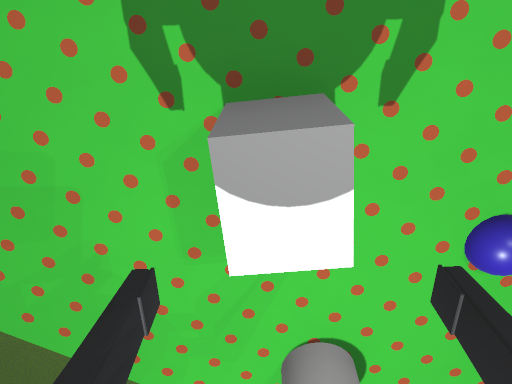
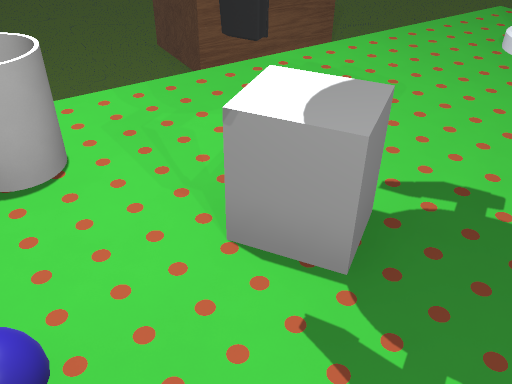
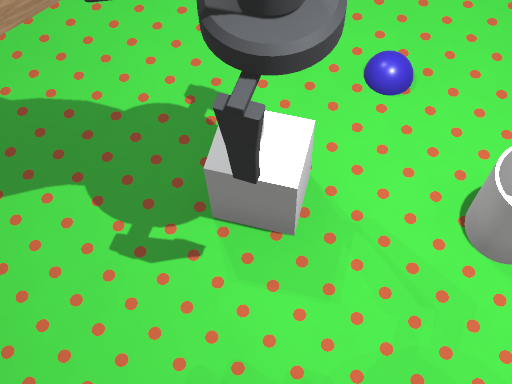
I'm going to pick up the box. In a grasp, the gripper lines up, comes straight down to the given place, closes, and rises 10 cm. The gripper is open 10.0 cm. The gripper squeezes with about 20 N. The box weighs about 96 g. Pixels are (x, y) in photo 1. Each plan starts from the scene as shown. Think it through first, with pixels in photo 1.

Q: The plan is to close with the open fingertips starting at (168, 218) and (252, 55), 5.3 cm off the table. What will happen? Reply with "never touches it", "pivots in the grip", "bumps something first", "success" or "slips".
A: Way in: clear.
The fingers overlap it by 3.2 cm from their tips.
They meet a corner or a slope.
That's too steep for friction to hold.
Answer: slips

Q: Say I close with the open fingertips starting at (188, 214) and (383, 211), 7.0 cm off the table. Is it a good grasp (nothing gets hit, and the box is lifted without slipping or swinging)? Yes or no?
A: Way in: clear.
The fingers overlap it by 1.5 cm from their tips.
Width at the pads: 6.3 cm
Once gripped, the pads press on it about 5° from head-on.
Weight: about 96 g
Center of mass: (281, 174), 1.1 cm horizontally from the middle of where it's gripped
The pads can hold that.
Answer: Yes
